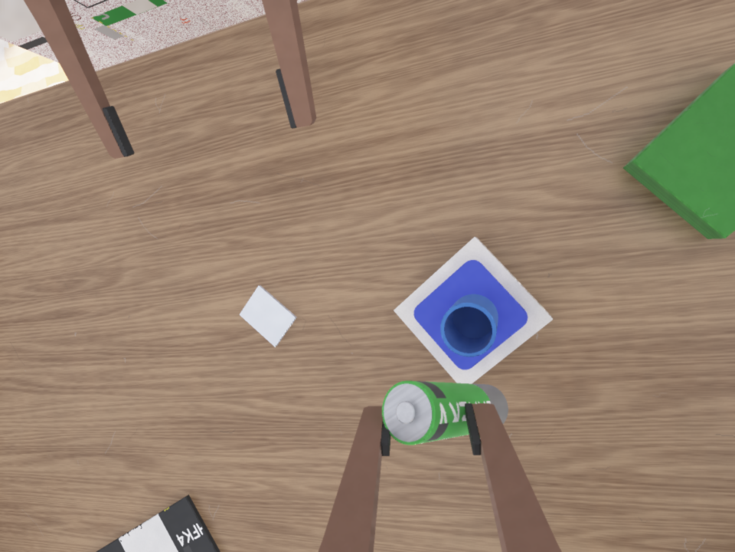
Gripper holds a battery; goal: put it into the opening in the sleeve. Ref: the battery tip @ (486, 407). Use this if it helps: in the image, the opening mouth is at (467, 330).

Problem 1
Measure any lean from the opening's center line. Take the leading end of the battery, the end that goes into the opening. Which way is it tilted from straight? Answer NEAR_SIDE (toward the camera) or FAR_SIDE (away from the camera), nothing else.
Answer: FAR_SIDE
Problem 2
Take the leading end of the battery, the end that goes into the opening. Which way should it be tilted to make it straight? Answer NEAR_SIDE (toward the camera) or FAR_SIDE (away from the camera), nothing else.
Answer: NEAR_SIDE
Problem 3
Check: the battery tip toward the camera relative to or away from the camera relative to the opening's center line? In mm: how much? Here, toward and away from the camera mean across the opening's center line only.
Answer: Away, 28 mm
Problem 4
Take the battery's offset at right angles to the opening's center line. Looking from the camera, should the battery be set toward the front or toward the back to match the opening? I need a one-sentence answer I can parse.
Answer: It should be set toward the front.
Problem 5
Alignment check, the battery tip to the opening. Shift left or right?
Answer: Left
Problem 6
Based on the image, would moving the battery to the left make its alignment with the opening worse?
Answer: No
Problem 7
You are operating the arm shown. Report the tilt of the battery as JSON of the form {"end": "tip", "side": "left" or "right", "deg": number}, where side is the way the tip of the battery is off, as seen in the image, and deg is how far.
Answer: {"end": "tip", "side": "right", "deg": 21}
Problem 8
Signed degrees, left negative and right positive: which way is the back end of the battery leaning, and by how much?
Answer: -21°
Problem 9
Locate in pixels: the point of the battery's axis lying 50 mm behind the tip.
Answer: (430, 410)
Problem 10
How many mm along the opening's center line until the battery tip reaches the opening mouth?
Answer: Hard to tell when looking along the axis: probably 0 to 10 mm. A side view would settle it.
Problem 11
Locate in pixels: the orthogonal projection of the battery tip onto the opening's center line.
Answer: (466, 332)
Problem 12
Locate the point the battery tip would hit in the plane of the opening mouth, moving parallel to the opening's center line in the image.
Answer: (487, 403)
